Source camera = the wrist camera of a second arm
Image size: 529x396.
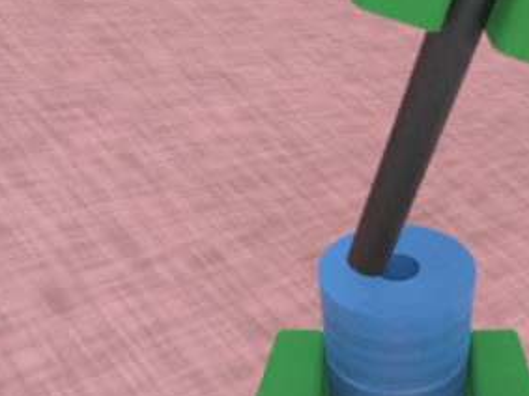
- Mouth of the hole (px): (397, 267)
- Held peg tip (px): (366, 263)
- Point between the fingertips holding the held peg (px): (456, 13)
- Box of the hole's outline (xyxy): [374, 254, 420, 281]
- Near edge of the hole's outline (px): (397, 281)
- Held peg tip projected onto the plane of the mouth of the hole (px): (368, 305)
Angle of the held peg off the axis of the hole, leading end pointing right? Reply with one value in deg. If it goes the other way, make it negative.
-18
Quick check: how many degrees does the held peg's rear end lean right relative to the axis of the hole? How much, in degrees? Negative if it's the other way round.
18
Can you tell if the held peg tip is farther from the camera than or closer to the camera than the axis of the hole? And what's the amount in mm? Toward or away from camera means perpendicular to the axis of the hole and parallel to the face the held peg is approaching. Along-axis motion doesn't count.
Closer, 6.8 mm
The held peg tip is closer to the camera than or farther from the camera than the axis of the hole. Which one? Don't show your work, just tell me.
Closer
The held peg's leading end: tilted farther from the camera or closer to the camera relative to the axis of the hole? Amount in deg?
Farther, 2 deg
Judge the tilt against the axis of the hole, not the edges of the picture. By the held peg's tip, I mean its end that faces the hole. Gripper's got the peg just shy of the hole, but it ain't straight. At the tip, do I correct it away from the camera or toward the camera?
Toward
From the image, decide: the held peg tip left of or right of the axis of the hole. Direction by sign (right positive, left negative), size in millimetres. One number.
-3.3
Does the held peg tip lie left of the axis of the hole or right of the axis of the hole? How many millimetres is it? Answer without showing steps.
Left, 3.3 mm
